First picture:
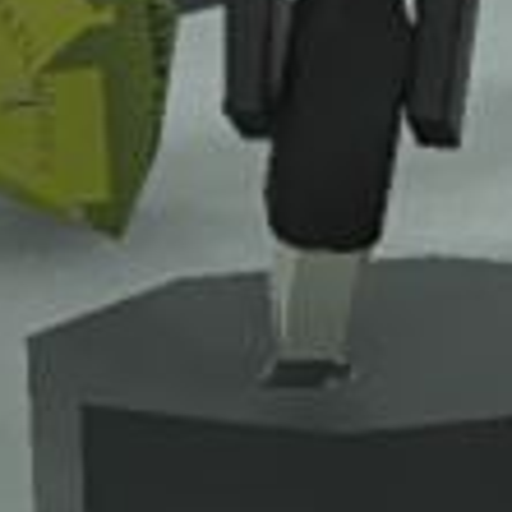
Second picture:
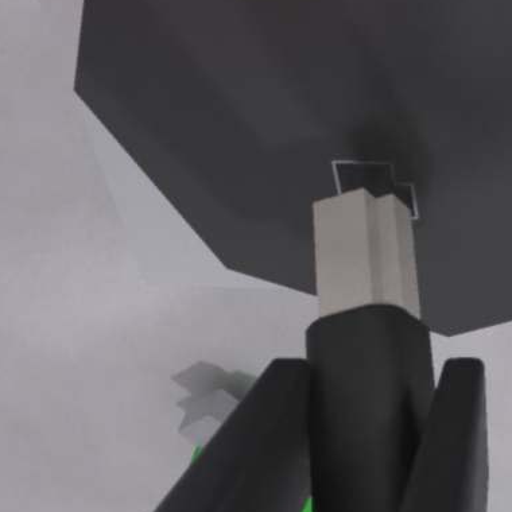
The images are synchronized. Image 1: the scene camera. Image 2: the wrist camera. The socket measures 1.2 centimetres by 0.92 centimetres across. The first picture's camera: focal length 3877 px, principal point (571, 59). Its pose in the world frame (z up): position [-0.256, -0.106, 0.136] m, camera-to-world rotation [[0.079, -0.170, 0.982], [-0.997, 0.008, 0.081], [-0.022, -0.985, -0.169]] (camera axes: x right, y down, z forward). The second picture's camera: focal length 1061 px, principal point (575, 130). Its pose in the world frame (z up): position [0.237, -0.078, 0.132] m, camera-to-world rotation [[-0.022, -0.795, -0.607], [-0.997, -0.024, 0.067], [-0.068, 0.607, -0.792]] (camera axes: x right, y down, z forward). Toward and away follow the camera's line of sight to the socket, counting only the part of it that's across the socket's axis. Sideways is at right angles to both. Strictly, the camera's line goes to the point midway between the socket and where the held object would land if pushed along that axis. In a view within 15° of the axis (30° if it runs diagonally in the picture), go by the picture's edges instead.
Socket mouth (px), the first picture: (301, 371)
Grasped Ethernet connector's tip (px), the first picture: (303, 328)
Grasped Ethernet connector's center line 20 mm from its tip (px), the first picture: (328, 178)
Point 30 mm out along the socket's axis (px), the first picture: (291, 99)
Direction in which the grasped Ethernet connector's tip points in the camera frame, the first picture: [-0.17, 0.83, 0.54]
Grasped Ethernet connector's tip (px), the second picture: (360, 212)
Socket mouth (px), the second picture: (369, 199)
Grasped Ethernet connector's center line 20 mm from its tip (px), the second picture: (371, 369)
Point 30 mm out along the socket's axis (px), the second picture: (305, 387)
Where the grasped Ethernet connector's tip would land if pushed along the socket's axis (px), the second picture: (368, 189)
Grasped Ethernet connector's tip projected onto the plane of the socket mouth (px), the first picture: (305, 367)
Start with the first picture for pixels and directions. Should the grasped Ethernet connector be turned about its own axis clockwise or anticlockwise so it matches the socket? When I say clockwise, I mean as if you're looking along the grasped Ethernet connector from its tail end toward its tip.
Clockwise
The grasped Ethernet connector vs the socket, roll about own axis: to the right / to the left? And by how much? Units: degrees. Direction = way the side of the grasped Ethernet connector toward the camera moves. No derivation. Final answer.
Right, 16 deg
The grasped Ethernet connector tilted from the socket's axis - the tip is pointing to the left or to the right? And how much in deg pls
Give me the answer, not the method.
Left, 9 deg
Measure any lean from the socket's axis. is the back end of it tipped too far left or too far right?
right
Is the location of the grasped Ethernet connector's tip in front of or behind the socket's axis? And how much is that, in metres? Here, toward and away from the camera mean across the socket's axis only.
Behind, 0.0017 m
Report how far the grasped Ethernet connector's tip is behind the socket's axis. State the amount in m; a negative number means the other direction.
0.0017
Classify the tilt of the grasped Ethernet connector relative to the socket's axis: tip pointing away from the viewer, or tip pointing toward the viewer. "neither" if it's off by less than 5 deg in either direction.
Away
